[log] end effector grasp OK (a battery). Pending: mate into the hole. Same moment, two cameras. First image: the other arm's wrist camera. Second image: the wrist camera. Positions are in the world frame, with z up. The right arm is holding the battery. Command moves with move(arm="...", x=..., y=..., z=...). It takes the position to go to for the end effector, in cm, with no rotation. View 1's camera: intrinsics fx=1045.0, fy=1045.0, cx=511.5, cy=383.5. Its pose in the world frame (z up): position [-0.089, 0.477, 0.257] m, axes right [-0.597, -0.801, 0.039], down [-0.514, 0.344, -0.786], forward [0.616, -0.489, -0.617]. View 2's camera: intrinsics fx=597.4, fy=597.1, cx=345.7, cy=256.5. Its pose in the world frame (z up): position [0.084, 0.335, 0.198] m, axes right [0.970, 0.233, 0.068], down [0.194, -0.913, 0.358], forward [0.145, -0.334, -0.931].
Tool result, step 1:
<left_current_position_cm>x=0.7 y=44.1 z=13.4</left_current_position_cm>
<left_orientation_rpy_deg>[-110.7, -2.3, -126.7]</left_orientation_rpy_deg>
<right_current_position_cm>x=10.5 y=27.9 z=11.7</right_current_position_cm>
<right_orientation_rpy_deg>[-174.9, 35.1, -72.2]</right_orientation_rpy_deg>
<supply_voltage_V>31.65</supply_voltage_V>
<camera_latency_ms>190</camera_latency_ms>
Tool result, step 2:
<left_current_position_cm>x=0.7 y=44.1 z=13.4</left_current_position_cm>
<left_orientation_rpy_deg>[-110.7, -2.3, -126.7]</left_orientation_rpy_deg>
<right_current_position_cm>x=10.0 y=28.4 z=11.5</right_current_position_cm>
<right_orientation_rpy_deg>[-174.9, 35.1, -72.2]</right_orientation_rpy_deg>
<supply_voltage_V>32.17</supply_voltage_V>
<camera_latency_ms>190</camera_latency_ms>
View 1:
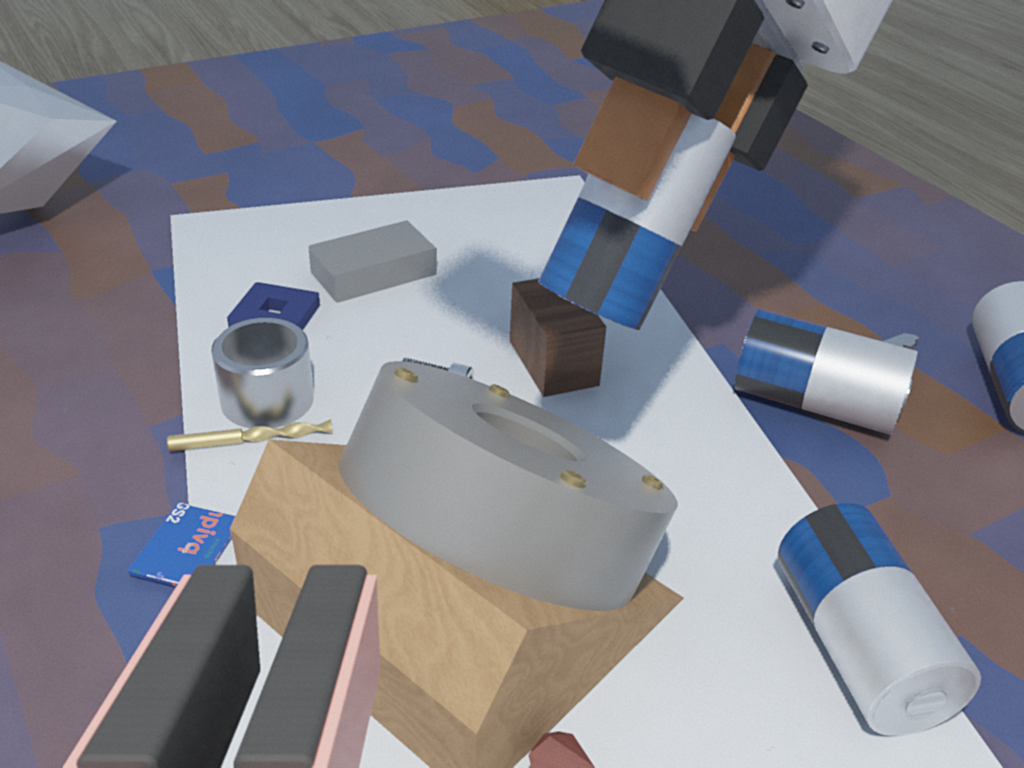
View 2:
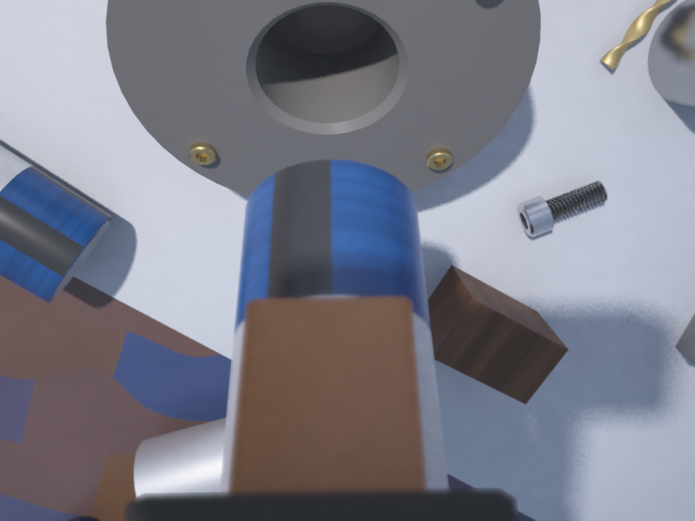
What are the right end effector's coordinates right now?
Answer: x=10.0 y=28.4 z=11.5

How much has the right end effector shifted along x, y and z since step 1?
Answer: x=-0.5 y=0.5 z=-0.2

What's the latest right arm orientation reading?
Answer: [-174.9, 35.1, -72.2]
